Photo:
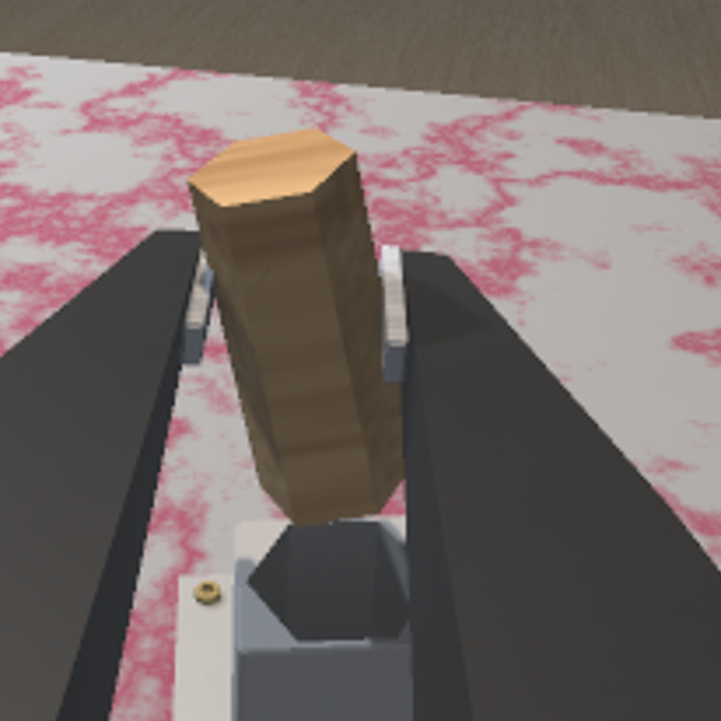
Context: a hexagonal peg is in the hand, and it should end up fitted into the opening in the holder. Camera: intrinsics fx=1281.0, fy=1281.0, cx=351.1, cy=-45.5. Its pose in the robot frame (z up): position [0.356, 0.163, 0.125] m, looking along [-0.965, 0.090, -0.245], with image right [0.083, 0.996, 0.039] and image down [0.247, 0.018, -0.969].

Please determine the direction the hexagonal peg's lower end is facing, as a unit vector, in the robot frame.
[-0.01, 0.22, -0.98]
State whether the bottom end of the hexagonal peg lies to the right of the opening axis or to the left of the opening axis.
Left
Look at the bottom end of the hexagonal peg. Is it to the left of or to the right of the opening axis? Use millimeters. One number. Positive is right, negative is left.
-0.9
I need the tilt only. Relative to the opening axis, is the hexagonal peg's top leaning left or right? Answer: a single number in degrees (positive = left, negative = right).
+12.5
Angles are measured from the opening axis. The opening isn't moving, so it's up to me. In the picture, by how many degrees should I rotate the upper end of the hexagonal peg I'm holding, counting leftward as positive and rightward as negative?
-12.5°
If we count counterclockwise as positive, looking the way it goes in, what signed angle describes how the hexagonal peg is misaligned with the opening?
-5.6°
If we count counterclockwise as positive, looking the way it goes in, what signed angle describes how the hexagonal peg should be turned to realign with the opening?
5.6°
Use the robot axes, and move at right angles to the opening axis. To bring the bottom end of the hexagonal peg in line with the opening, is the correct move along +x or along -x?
+x
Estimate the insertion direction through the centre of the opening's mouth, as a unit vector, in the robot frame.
[0.00, 0.00, -1.00]
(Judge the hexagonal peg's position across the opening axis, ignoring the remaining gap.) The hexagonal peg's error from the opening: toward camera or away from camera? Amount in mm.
Away from camera, 6.3 mm.
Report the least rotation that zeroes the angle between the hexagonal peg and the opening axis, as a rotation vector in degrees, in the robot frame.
[-13, -1, 0]
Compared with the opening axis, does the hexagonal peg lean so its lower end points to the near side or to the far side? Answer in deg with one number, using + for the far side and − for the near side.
+2.1
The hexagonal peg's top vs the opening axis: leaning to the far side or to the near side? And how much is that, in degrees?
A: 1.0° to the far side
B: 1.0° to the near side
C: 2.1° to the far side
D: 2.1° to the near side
D
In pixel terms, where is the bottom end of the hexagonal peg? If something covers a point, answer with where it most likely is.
[337, 472]
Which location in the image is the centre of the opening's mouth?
[340, 577]
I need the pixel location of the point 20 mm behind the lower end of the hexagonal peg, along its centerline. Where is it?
[309, 341]
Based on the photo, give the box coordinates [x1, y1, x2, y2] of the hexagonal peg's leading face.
[263, 424, 412, 525]
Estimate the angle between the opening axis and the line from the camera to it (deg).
49.9
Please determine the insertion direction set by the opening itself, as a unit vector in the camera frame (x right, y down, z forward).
[-0.04, 0.97, 0.24]
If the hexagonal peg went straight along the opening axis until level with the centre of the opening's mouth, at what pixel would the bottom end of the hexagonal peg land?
[334, 543]
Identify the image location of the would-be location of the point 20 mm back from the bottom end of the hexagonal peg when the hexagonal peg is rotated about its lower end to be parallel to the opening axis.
[343, 336]
